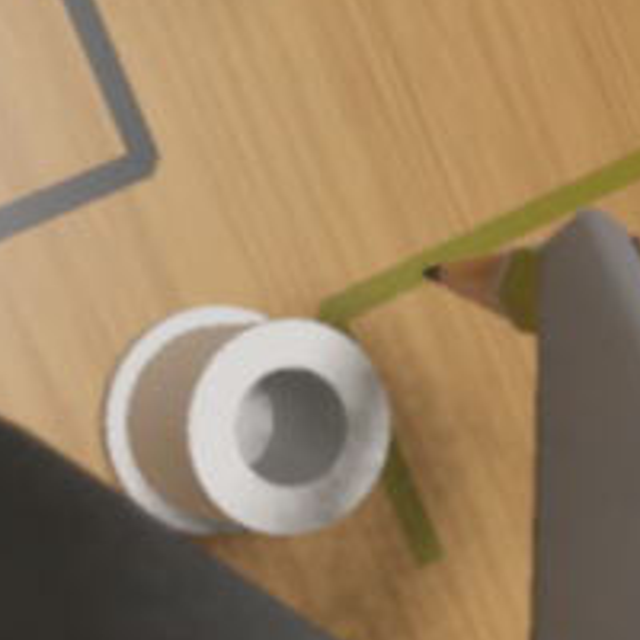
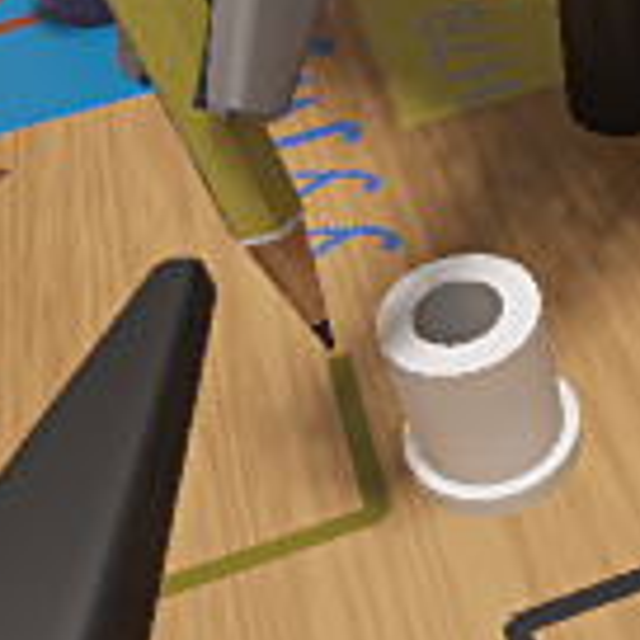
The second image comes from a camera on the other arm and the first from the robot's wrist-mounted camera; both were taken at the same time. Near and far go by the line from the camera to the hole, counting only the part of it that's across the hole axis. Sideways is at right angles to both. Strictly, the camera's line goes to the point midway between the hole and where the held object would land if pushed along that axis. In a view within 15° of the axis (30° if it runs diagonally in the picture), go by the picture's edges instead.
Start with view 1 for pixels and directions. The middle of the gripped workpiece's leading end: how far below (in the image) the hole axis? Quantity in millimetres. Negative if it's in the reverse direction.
-16.0
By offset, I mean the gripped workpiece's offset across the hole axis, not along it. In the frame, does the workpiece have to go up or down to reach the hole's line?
It has to go down in the frame.
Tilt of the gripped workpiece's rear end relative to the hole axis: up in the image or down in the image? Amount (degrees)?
Down, 6.0°
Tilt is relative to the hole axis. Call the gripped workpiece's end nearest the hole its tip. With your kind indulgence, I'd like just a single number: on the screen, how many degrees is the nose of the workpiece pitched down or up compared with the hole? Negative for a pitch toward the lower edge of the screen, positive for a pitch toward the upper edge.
+6.0°
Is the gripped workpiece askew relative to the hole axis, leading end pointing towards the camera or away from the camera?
Towards
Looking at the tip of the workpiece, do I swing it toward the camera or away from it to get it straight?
Away
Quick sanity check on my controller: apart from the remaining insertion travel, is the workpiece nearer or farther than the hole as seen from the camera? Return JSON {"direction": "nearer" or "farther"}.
{"direction": "farther"}
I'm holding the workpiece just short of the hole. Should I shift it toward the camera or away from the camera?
I should shift it toward the camera.
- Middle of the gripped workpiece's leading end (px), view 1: (425, 272)
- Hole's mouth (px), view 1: (291, 426)
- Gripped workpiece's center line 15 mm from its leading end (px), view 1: (506, 282)
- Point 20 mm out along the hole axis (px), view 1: (363, 433)
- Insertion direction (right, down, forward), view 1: [-0.42, 0.09, 0.90]
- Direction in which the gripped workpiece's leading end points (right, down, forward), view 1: [-0.54, -0.02, 0.84]
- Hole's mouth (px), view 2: (457, 312)
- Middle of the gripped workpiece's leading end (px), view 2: (331, 347)
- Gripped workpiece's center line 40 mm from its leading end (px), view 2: (188, 63)
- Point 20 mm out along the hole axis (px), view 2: (425, 202)
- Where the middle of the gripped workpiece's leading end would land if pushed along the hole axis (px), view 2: (354, 403)
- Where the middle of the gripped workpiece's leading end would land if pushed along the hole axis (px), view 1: (384, 276)
